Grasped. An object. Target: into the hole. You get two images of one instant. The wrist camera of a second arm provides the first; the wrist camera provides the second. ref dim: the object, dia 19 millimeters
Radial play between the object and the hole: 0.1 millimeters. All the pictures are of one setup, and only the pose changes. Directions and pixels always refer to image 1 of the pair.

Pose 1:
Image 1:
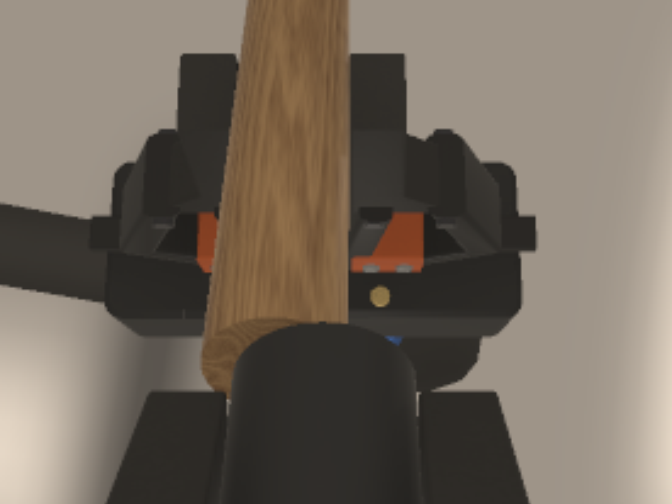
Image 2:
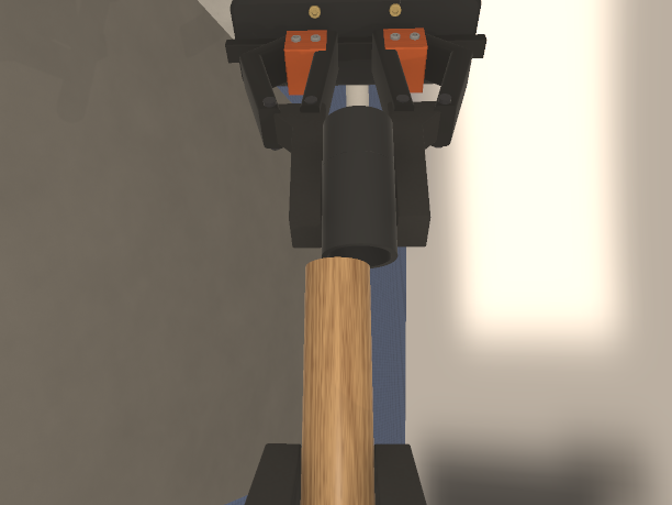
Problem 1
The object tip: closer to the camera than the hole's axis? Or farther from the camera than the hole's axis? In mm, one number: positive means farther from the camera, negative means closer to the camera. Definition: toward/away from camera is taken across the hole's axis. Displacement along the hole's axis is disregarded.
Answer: 2.4
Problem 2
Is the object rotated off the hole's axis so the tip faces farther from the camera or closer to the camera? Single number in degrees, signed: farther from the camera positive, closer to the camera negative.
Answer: 0
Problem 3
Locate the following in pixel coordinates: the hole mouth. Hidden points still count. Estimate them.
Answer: (324, 382)
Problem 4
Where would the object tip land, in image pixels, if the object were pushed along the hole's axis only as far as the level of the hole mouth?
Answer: (272, 392)

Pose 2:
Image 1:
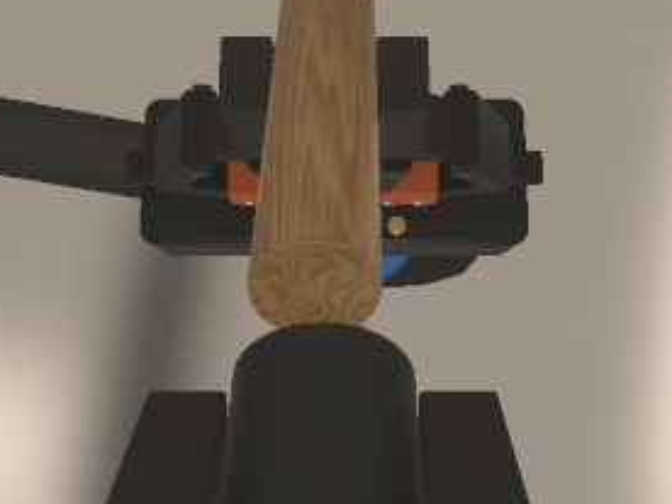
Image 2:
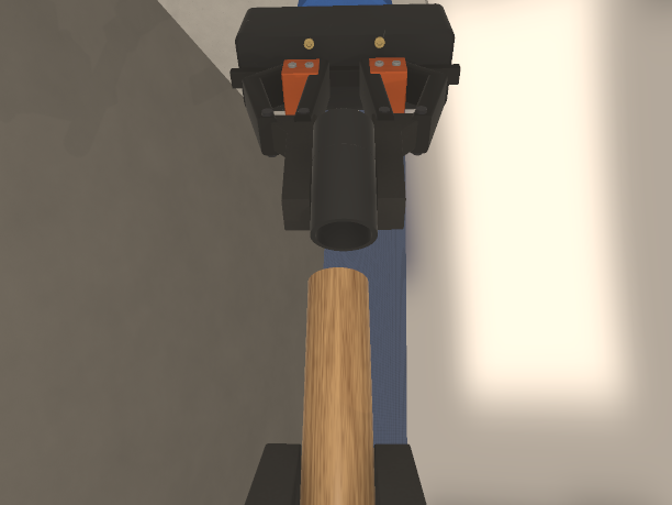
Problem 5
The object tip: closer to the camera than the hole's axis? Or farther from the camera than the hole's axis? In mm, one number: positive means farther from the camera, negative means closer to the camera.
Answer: 4.2
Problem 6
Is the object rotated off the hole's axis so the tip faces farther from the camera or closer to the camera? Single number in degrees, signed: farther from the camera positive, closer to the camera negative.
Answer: -6
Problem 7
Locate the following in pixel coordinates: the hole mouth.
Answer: (324, 382)
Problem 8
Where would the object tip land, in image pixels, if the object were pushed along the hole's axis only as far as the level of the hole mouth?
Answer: (310, 403)

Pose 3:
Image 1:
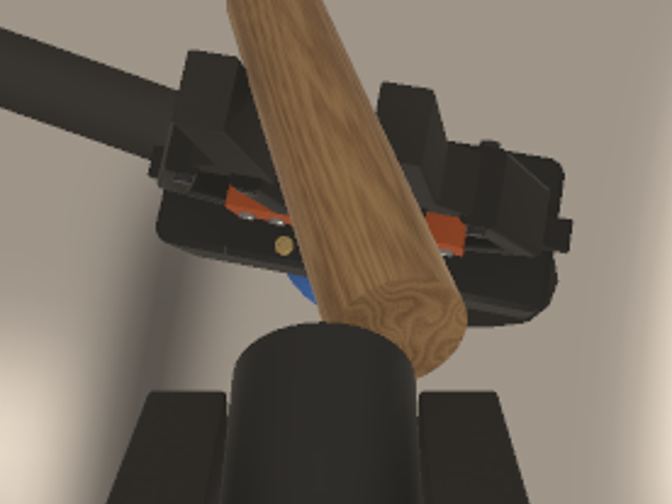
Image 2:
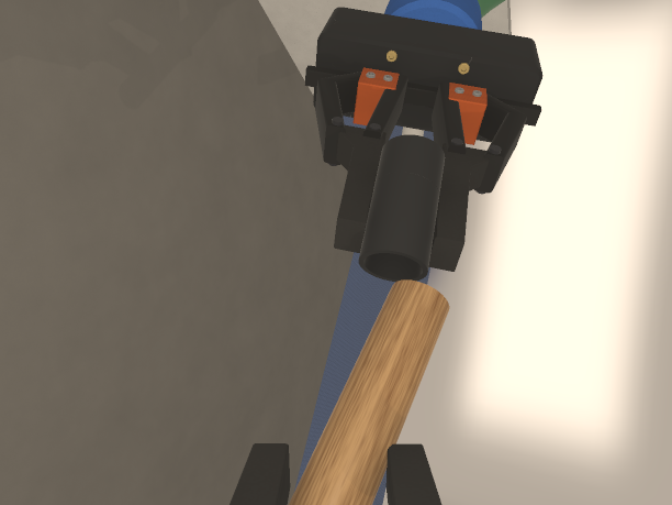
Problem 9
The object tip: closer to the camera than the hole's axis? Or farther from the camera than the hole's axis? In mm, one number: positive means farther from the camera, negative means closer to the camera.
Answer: 3.6
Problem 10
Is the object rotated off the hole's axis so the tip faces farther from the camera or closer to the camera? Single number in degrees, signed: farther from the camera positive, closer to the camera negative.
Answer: -7
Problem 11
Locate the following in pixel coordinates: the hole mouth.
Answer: (324, 382)
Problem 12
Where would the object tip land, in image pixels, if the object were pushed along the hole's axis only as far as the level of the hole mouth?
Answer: (402, 399)
